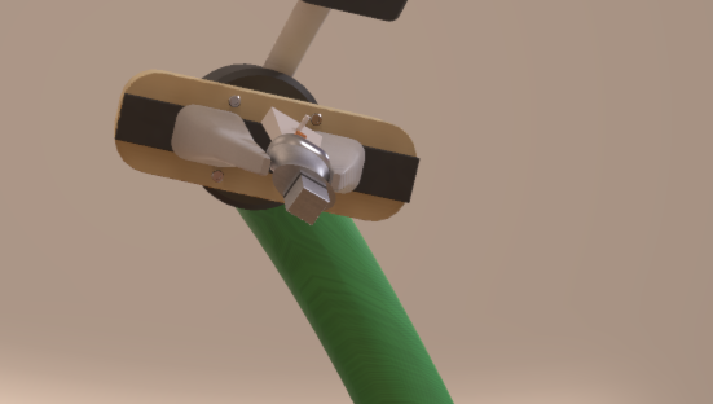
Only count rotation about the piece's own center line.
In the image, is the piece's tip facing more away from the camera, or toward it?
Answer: toward

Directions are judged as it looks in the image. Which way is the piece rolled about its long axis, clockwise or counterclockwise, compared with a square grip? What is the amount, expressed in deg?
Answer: 19° clockwise

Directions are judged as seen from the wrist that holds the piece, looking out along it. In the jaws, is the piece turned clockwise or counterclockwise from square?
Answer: counterclockwise

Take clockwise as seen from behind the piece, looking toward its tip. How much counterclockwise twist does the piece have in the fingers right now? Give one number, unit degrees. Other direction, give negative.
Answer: 19
